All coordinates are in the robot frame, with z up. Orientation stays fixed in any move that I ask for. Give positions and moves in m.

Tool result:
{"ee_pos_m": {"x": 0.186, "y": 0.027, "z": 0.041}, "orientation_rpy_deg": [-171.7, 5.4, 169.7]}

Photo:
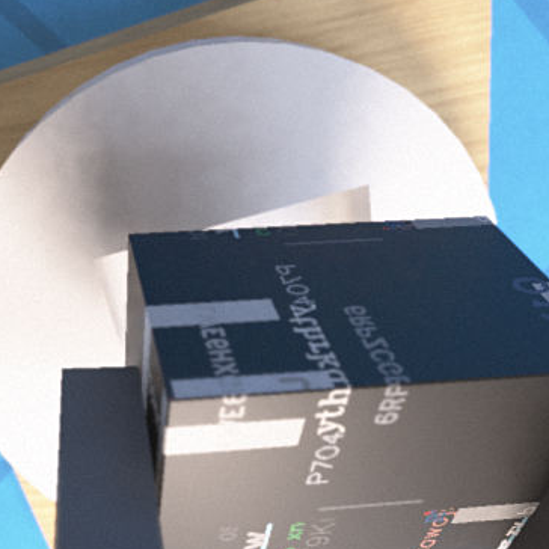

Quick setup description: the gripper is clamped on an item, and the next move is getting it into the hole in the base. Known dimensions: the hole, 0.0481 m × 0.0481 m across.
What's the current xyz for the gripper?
{"x": 0.186, "y": 0.027, "z": 0.041}
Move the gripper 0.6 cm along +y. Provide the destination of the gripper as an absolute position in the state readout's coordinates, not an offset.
{"x": 0.186, "y": 0.033, "z": 0.041}
